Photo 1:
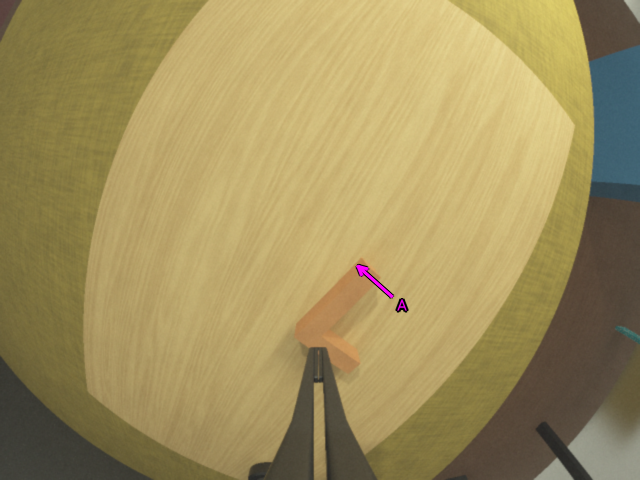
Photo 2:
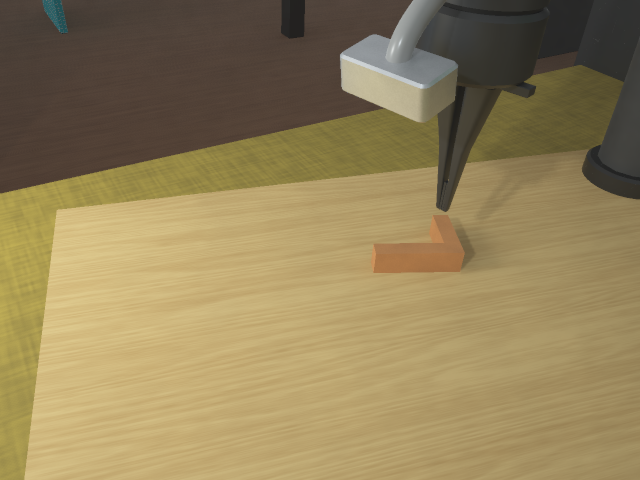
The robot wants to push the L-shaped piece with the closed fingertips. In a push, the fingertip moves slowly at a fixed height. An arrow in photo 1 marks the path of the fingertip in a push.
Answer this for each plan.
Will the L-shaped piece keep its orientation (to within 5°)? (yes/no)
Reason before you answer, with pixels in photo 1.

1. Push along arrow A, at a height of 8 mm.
Center of mass: (334, 320)
Path: (391, 296) to (358, 266)
Looking along the push, its line passes 42 mm right of the center of mass.
Pushing on the right turns it counterclockwise.
Answer: no
